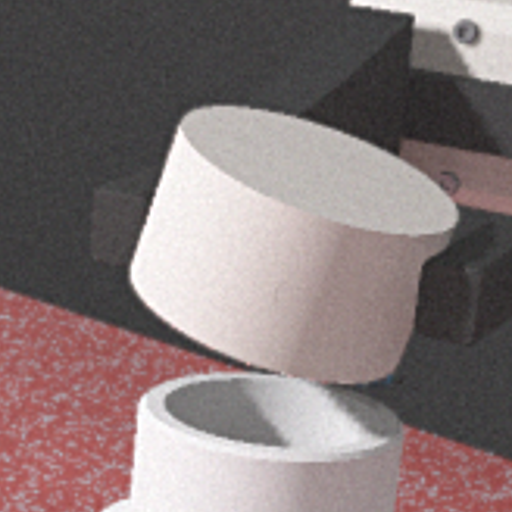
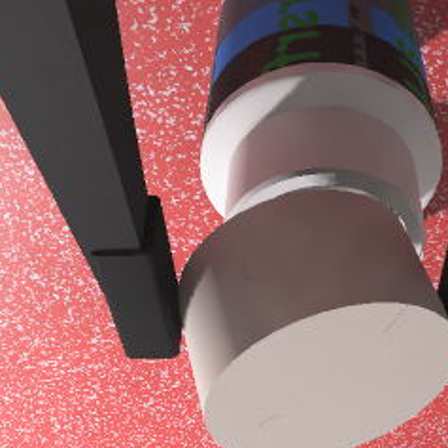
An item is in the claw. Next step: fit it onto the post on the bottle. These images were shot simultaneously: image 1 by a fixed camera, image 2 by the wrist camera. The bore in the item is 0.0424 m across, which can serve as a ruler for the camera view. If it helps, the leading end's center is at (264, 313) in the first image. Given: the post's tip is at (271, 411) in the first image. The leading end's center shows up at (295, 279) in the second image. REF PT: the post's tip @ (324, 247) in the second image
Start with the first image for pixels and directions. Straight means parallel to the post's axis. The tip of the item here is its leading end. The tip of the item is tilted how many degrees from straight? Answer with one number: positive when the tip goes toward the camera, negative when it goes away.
-6°

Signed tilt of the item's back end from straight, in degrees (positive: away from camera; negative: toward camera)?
-6°

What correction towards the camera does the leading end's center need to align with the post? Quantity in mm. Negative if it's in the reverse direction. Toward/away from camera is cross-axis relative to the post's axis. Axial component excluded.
8

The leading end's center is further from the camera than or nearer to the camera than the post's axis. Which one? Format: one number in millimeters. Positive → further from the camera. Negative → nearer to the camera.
8

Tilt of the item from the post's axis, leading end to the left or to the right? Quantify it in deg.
Left, 14°

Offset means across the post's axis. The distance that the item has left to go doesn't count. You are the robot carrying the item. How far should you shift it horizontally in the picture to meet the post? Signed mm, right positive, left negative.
+3 mm

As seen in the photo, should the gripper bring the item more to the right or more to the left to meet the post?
It should bring it more to the right.
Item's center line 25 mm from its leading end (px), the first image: (318, 171)
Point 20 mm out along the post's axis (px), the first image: (285, 289)
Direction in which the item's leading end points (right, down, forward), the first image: [-0.28, 0.85, 0.45]
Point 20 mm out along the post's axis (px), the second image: (327, 325)
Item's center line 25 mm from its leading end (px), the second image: (334, 388)
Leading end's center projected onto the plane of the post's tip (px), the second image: (295, 227)
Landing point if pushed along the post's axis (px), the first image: (255, 395)
